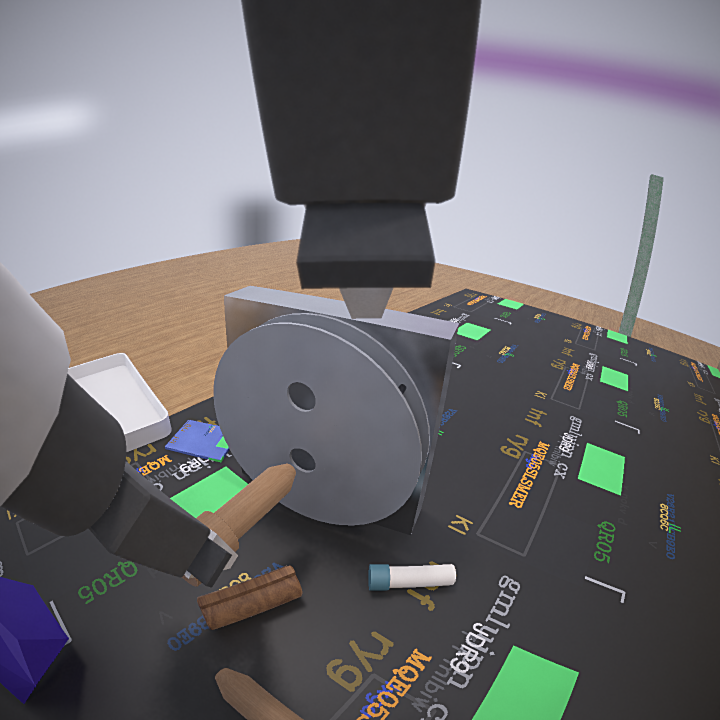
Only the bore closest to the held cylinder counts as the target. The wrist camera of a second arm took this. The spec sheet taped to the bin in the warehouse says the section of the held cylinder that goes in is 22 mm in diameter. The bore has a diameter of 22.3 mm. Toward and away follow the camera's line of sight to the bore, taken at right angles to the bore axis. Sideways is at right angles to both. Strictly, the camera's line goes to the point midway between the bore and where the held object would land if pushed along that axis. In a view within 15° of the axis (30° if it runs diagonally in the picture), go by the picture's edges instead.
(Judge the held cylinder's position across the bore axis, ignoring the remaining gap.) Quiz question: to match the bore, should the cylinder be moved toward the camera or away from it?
Away from it
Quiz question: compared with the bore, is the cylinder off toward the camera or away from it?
Toward it
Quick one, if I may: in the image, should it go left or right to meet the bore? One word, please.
right
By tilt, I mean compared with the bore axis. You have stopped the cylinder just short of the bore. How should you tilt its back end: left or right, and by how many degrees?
Right, 6°
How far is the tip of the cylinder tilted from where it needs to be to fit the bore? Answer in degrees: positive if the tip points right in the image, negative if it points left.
+6°
